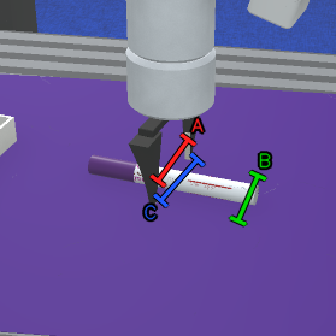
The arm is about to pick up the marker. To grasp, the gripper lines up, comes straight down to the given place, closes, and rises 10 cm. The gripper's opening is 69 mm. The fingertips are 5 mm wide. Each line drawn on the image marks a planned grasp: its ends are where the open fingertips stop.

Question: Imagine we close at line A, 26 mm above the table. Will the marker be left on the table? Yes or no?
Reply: Yes
